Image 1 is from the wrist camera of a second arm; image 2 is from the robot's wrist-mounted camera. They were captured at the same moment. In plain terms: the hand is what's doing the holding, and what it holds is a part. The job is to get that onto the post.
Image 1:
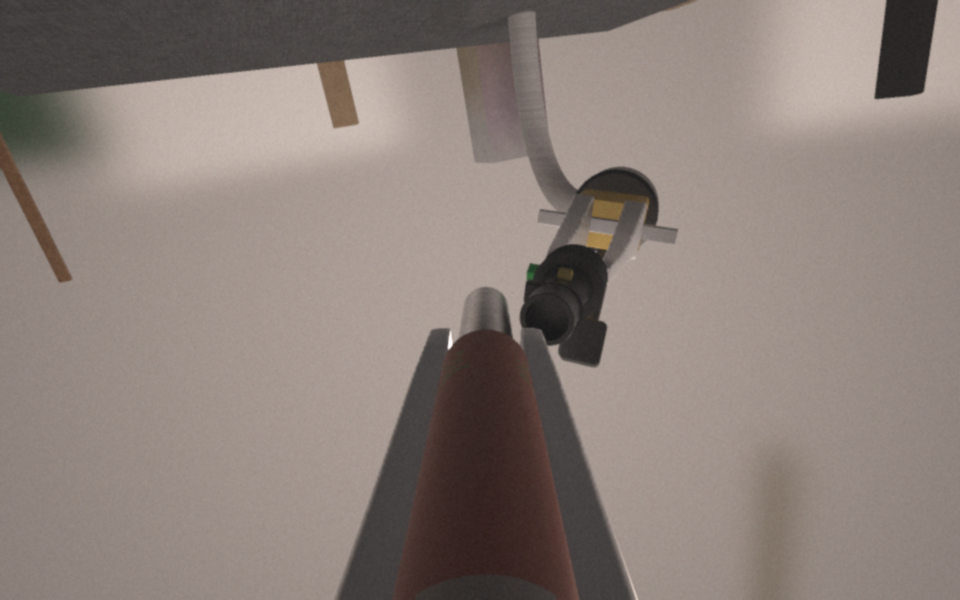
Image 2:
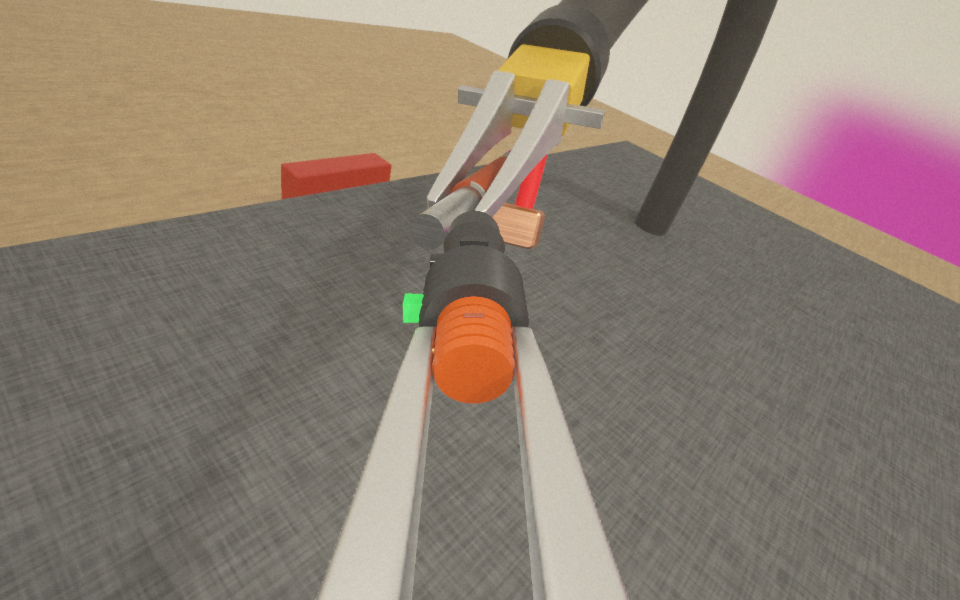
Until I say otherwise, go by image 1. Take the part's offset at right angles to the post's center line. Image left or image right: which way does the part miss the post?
Image right
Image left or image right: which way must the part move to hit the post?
Image left
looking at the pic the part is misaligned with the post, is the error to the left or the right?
to the right
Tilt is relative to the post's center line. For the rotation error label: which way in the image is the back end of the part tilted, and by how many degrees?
Right, 20°
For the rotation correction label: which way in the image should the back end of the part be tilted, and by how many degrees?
Left, 20°
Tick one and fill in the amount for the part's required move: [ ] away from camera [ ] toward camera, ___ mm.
Toward camera, 9 mm
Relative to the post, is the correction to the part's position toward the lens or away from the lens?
Toward the lens
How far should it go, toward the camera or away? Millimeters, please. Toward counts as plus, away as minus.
+9 mm
